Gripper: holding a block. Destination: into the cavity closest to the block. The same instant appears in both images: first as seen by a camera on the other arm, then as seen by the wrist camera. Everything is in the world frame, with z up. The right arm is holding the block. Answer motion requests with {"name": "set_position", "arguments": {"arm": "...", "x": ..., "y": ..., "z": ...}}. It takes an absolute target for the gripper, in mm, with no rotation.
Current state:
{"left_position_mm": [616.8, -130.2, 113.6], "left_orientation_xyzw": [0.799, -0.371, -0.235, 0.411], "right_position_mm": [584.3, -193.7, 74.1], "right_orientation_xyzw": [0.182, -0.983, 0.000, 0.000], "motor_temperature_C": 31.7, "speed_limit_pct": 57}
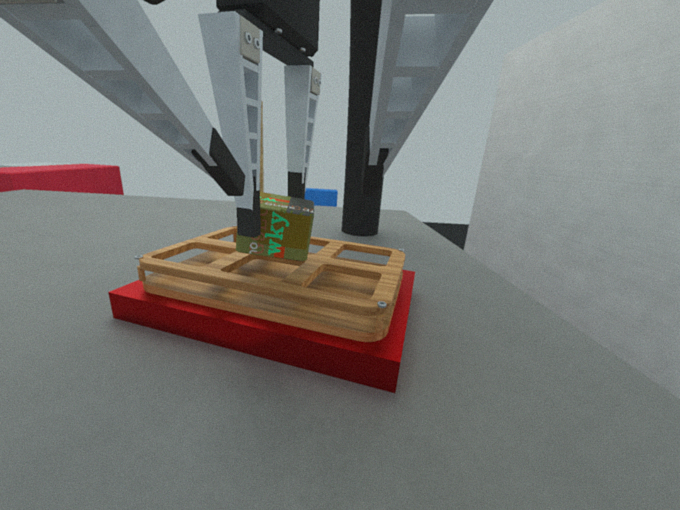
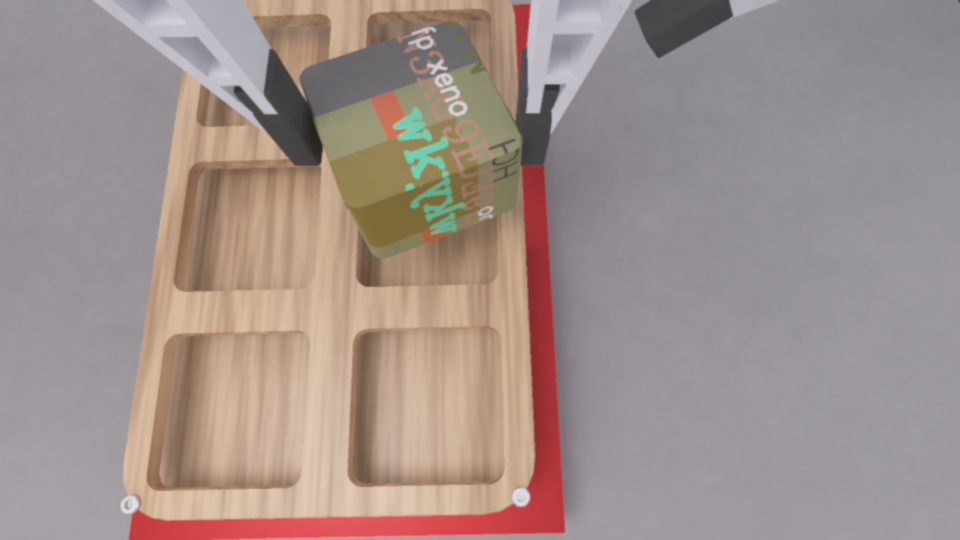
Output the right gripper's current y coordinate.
-193.7 mm
